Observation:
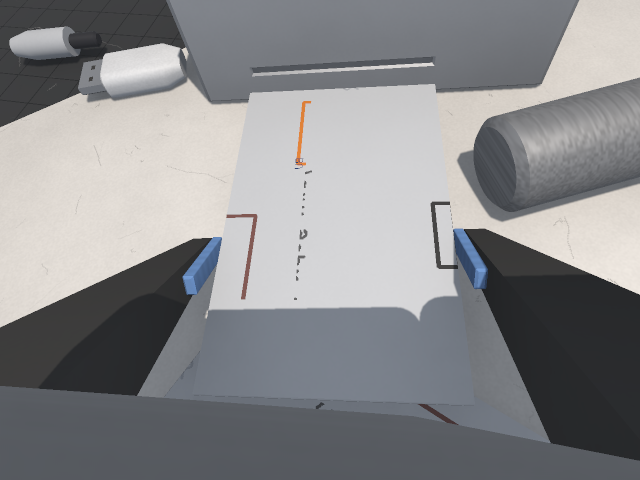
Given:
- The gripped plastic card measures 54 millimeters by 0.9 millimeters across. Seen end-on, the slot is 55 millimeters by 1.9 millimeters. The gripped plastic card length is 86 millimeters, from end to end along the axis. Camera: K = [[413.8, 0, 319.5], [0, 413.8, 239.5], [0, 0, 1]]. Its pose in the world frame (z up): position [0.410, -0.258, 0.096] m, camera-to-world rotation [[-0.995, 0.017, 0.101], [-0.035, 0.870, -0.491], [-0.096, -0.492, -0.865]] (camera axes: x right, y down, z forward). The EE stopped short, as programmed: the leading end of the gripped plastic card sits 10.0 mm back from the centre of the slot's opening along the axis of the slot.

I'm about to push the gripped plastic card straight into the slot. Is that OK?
Yes. It's lined up and straight, so guide it straight in.
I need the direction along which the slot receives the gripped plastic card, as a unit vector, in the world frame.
[0.00, -1.00, 0.00]
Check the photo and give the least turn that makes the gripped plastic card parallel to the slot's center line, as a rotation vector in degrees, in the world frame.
[0, 0, 1]
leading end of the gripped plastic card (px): [340, 89]
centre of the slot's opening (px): [340, 66]
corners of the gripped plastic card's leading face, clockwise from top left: [254, 92], [430, 83], [429, 86], [255, 94]
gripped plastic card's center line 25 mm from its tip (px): [337, 154]
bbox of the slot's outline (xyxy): [253, 58, 431, 74]
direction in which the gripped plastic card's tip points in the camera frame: [0.05, -0.87, 0.49]
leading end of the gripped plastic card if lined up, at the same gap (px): [340, 89]
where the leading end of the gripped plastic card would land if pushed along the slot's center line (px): [340, 66]
